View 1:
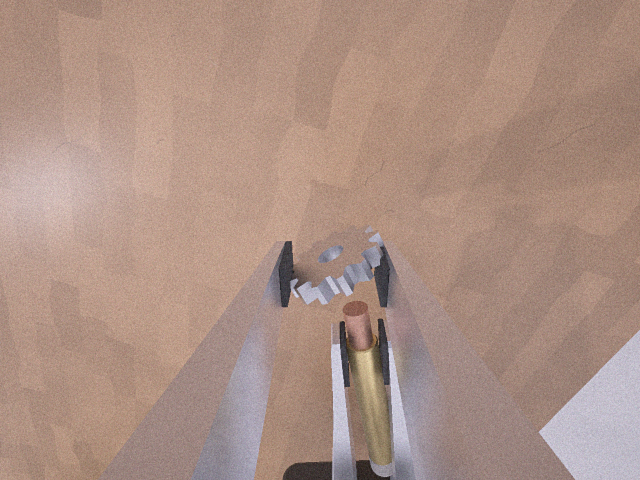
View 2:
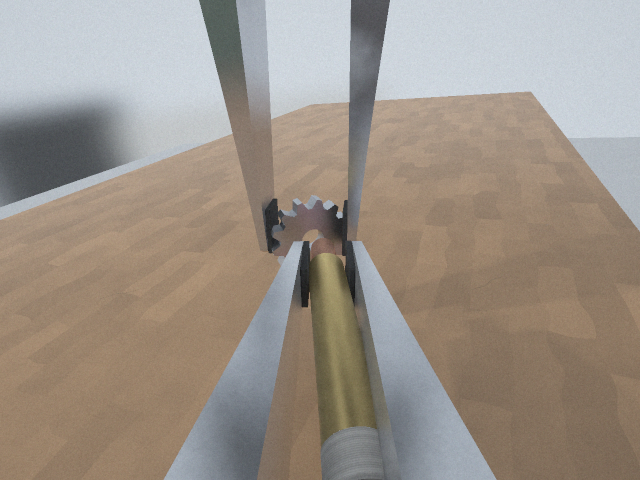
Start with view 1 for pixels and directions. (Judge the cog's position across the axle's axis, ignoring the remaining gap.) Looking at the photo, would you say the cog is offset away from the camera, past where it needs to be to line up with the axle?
Yes

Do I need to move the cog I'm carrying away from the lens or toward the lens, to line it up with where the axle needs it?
I need to move it toward the lens.

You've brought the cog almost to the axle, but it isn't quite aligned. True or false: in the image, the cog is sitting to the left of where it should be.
True

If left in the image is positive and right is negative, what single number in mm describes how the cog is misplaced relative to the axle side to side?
+3.2 mm

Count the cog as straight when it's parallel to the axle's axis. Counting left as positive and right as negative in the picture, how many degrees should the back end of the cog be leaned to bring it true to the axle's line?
-17°

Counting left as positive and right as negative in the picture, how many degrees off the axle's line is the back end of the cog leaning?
17°
